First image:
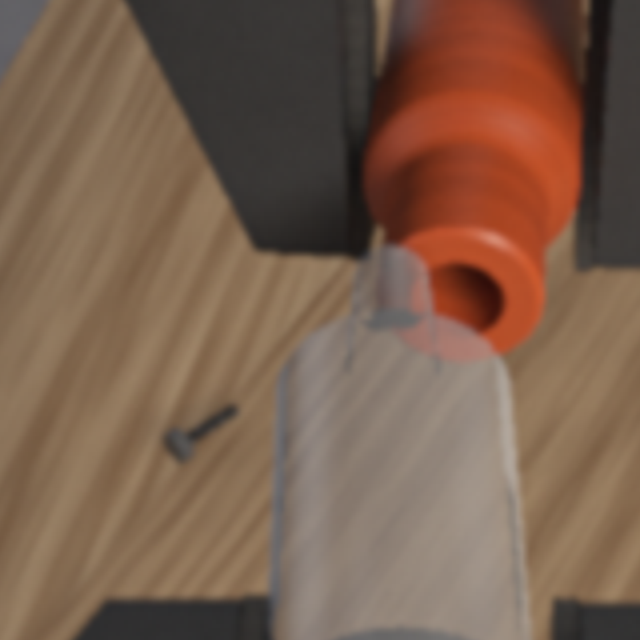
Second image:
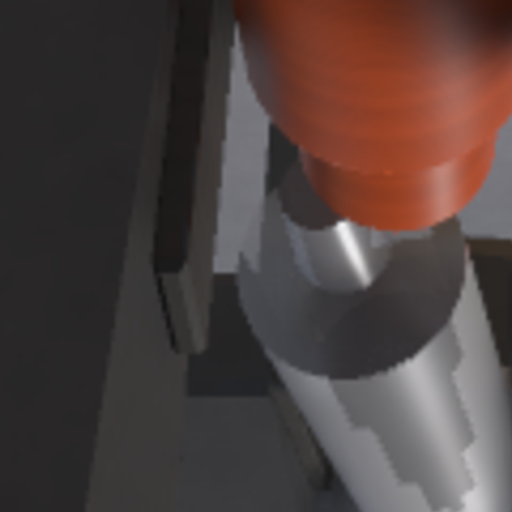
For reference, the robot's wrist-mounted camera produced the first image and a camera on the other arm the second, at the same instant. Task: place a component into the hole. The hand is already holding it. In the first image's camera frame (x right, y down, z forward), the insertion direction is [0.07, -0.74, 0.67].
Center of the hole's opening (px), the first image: (458, 300)
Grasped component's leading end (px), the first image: (390, 275)
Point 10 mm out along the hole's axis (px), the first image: (448, 405)
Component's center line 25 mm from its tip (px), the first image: (397, 570)
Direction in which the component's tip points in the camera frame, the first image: [-0.03, -0.76, 0.65]
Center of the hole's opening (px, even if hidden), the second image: (397, 140)
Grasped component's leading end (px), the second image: (320, 190)
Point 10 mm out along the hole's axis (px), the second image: (402, 211)
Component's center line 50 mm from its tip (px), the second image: (427, 440)
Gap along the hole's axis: 0.9 mm
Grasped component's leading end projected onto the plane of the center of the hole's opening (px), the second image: (319, 184)
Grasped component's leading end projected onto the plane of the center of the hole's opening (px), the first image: (392, 265)

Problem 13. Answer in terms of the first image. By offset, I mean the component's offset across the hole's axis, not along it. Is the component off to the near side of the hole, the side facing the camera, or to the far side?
near

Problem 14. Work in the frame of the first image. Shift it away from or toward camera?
Away

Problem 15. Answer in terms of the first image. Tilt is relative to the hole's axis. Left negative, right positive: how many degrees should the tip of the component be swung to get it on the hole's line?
6°

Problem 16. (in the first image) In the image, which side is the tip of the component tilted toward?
Left

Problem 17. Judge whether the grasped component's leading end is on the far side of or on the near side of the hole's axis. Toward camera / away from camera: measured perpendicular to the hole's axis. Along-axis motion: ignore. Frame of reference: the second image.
Near side

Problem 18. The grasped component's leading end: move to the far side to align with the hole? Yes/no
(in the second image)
Yes
